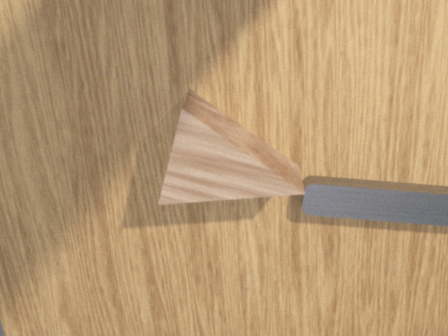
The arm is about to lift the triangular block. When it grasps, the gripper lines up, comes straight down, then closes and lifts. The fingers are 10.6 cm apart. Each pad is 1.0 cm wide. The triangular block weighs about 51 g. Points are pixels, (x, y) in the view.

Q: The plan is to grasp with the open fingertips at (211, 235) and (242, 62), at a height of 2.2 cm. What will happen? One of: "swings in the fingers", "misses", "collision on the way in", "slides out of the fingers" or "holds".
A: holds
